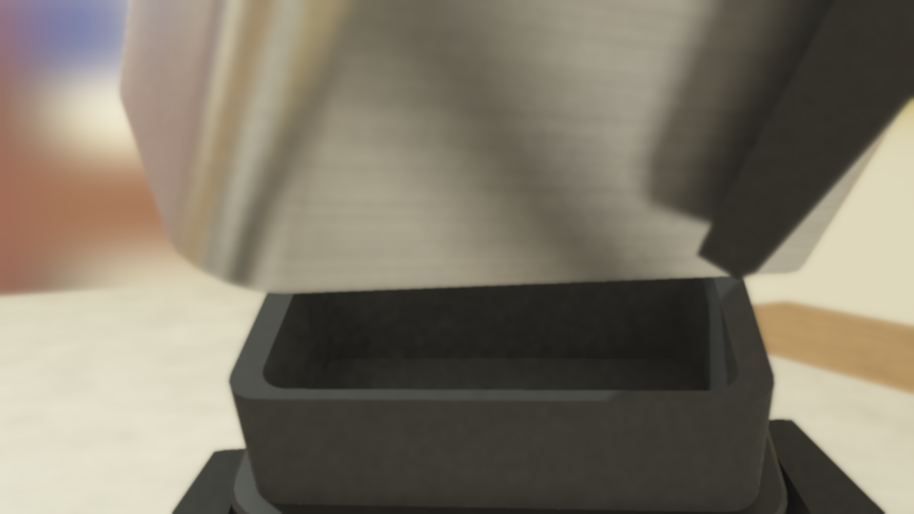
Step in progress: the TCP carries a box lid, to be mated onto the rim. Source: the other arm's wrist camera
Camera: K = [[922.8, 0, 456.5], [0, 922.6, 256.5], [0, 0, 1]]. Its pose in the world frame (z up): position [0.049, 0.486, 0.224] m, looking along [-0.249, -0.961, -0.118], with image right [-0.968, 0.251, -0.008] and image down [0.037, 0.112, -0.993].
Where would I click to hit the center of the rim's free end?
[497, 321]

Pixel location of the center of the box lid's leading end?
[490, 175]

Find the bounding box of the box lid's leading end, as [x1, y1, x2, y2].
[105, 62, 830, 300]

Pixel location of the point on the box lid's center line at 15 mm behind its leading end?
[549, 21]

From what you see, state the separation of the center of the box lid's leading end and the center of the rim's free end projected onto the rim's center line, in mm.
22.8 mm

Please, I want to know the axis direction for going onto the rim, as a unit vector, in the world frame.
[-0.17, -0.40, -0.90]

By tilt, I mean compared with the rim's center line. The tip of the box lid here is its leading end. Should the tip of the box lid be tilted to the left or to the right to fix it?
The tip should be tilted to the right.

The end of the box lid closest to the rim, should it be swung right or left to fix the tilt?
It should be swung right.

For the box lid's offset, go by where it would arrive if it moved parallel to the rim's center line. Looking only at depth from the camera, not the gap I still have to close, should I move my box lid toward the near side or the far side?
Toward the far side.

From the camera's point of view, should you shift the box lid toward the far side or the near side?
The far side

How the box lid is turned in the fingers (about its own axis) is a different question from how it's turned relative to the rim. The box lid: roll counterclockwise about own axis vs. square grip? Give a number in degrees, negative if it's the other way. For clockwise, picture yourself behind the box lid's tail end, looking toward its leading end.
-29

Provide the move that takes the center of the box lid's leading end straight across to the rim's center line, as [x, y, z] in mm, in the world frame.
[-1.9, -7.5, 3.7]

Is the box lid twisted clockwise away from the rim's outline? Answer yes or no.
No

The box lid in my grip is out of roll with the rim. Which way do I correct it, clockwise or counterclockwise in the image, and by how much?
Clockwise, by 31°.

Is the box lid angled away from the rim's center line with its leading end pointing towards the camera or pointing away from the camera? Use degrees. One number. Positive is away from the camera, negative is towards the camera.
1

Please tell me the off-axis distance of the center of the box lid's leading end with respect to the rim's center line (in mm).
8.6 mm
